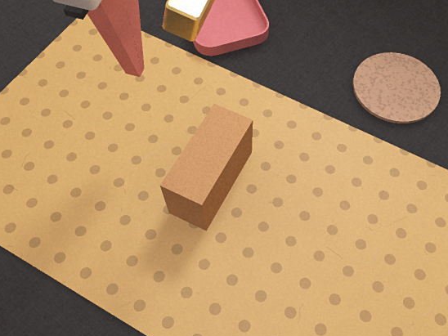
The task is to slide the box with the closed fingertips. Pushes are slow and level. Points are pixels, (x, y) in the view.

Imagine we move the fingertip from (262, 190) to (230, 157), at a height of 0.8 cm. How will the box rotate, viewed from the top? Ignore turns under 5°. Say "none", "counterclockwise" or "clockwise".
counterclockwise
